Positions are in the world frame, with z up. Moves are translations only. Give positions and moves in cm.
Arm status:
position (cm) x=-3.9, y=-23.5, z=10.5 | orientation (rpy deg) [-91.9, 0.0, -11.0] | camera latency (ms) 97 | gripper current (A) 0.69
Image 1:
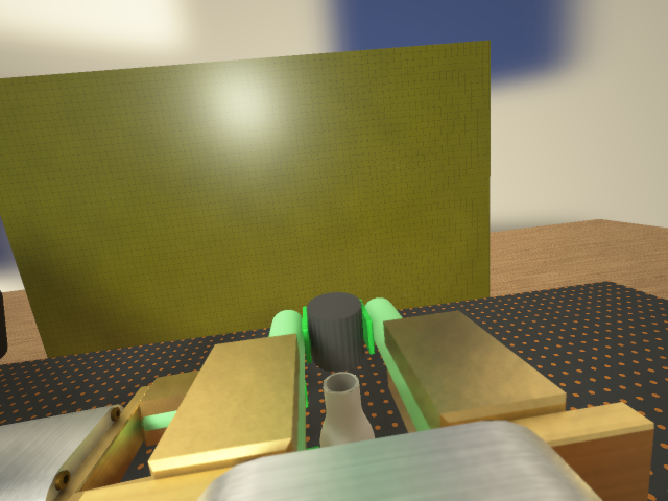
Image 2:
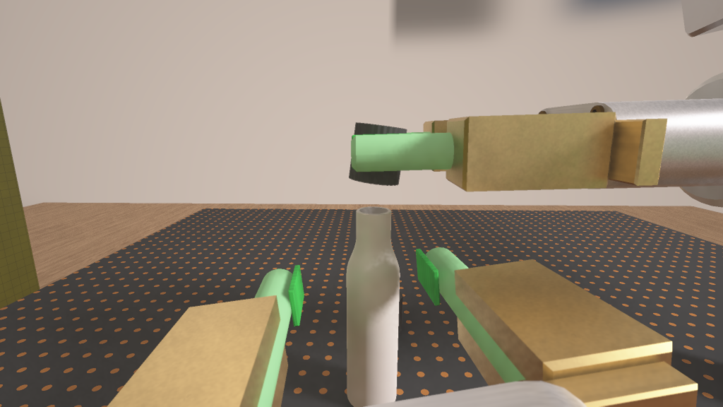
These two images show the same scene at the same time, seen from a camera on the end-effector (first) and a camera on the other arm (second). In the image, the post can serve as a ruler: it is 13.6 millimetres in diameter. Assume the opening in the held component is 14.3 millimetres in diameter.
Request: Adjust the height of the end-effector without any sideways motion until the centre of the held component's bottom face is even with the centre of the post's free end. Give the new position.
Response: x=-3.9, y=-23.5, z=9.4
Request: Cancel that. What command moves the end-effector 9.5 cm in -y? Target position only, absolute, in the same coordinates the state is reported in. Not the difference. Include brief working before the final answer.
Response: Now at x=-3.9, y=-23.5, z=10.5
Move by x=0.0, y=-9.5, z=0.0
x: -3.9 + 0.0 = -3.9
y: -23.5 - 9.5 = -33.0
z: 10.5 + 0.0 = 10.5
Answer: x=-3.9, y=-33.0, z=10.5
